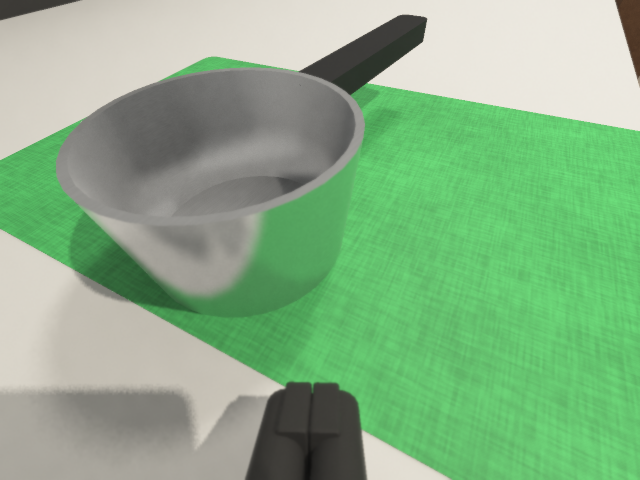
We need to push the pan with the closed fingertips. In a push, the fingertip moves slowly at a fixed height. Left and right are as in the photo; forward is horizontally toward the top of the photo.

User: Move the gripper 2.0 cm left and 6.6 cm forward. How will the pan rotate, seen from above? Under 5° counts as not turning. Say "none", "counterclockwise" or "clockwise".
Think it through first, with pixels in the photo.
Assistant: The push goes from (312, 418) to (266, 240).
In the photo, it goes mostly up.
The center of mass is at (254, 184).
The push's line passes through the center of mass.
Pushing up, through the center of mass, slides it with almost no turn.
Answer: none
